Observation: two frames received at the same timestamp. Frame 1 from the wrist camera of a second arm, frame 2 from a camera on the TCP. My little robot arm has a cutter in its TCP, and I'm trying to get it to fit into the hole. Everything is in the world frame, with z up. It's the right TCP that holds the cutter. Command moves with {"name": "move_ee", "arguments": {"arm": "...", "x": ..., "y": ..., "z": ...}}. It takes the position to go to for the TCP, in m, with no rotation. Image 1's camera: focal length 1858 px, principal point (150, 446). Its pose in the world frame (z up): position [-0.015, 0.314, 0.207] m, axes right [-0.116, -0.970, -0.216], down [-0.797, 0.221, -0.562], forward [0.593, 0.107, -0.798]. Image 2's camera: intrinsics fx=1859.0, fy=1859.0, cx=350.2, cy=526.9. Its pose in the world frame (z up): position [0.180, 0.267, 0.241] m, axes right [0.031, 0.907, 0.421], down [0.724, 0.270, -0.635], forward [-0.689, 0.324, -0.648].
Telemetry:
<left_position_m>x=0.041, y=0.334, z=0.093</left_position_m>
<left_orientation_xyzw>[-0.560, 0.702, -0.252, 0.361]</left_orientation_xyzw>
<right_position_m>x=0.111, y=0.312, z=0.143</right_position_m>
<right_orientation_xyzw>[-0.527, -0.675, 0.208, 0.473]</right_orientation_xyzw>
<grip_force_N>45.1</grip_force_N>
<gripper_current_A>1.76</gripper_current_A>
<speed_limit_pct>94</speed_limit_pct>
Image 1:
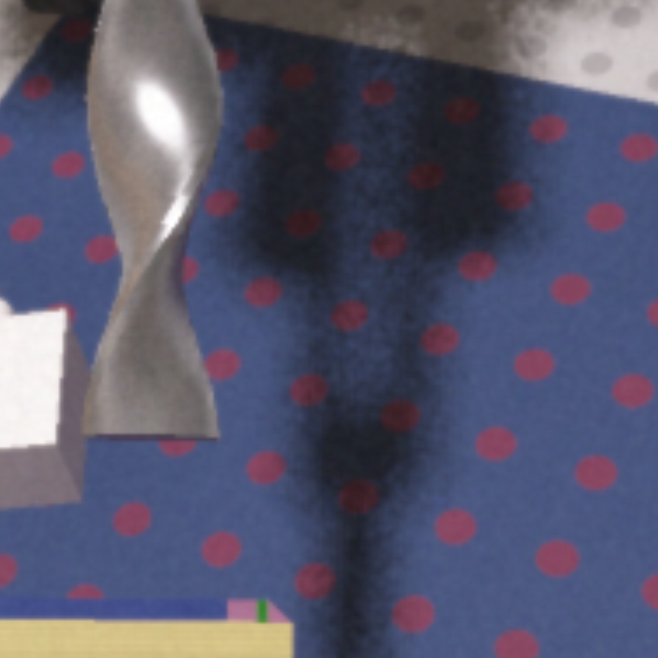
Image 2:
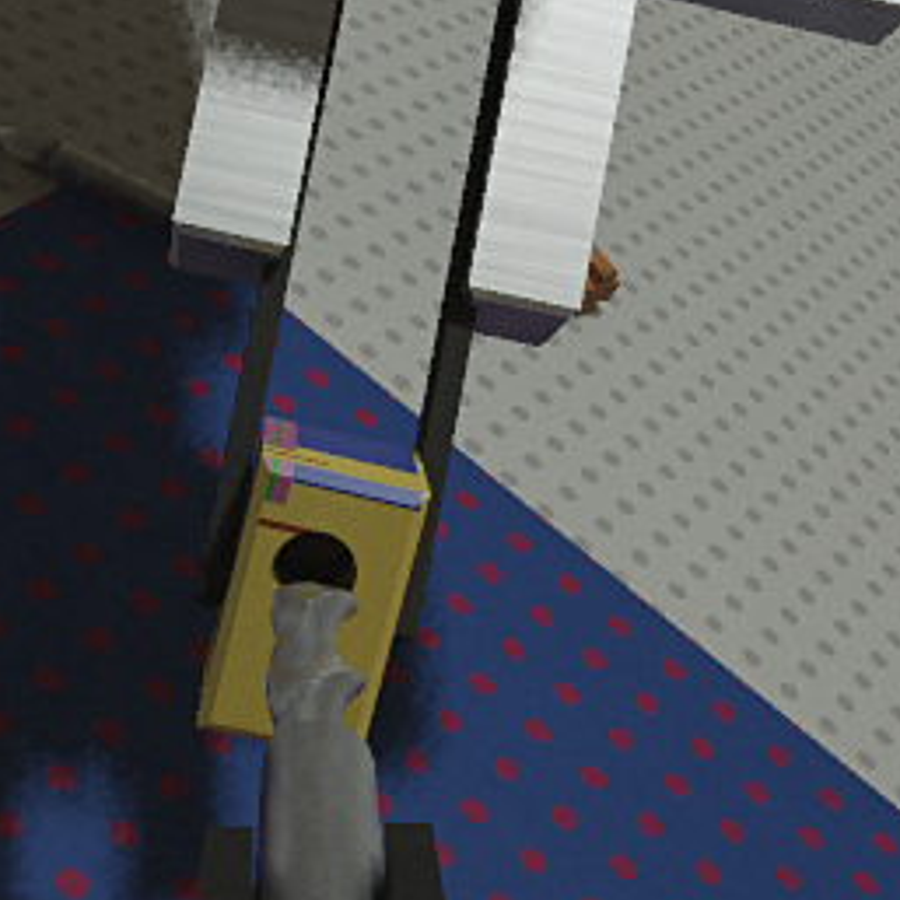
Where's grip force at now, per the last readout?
45.1 N
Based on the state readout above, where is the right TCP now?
x=0.111, y=0.312, z=0.143
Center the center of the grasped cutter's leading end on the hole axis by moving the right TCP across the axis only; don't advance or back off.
{"name": "move_ee", "arguments": {"arm": "right", "x": 0.111, "y": 0.312, "z": 0.143}}
